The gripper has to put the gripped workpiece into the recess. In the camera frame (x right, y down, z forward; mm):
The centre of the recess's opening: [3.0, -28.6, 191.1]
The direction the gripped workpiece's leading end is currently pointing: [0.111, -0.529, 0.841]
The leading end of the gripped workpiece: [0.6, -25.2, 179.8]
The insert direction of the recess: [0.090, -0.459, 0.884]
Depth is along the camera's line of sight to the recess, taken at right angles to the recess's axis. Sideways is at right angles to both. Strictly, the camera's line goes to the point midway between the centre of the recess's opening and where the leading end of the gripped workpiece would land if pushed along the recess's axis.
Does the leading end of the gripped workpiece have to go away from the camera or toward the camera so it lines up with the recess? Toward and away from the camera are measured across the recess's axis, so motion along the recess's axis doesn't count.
away
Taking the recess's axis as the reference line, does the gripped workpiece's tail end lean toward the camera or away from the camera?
away
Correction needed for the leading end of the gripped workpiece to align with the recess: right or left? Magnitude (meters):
right, 0.0018 m
